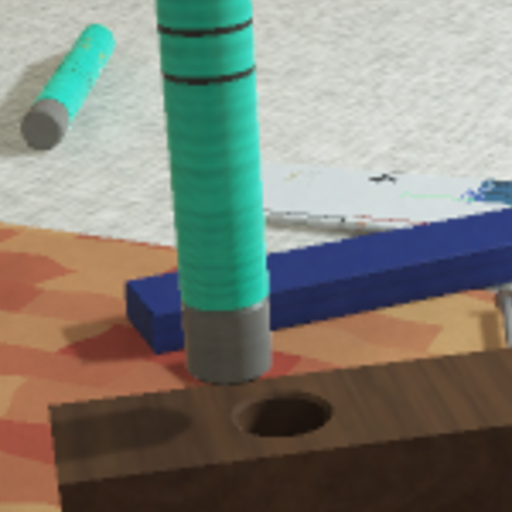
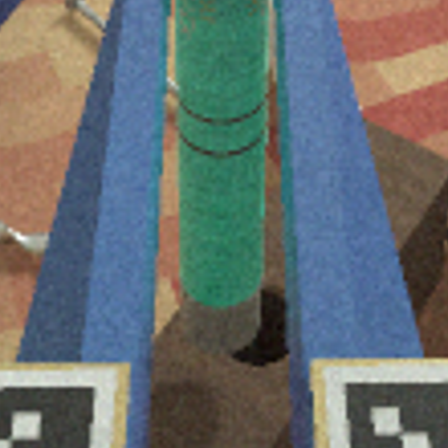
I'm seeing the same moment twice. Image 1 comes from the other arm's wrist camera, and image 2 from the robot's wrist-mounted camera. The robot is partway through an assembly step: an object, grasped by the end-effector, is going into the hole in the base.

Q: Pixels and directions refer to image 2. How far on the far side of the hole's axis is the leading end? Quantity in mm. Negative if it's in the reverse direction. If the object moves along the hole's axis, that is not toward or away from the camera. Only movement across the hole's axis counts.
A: -4.6
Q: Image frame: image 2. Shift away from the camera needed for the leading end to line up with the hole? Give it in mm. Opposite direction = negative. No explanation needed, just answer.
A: 4.6
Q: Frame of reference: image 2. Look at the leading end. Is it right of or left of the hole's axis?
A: Left
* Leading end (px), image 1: [229, 370]
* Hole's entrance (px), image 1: [281, 413]
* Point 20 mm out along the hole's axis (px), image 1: [275, 295]
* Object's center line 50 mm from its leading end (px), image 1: [206, 49]
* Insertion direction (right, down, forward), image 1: [0.06, 0.87, 0.49]
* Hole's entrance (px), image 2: [258, 324]
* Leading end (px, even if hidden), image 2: [220, 321]
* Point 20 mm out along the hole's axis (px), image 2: [260, 247]
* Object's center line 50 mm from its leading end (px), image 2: [221, 106]
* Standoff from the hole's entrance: 7.2 mm
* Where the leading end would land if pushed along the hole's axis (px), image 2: [220, 348]
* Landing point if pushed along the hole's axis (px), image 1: [232, 411]
